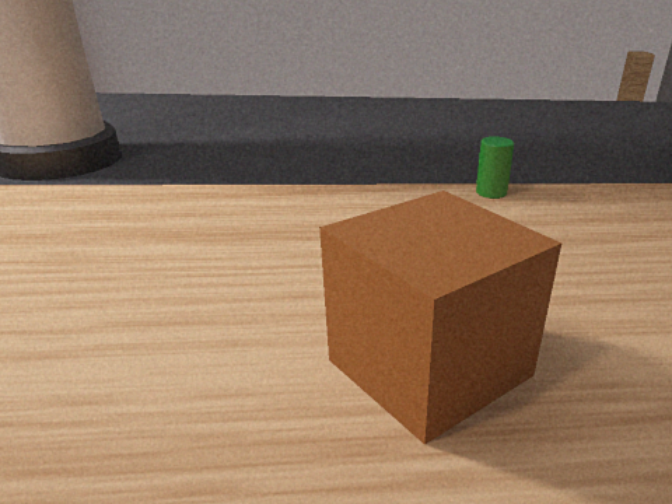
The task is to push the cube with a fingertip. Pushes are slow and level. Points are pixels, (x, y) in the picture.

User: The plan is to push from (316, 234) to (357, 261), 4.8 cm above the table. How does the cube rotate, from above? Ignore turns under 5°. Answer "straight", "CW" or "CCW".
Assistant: CCW
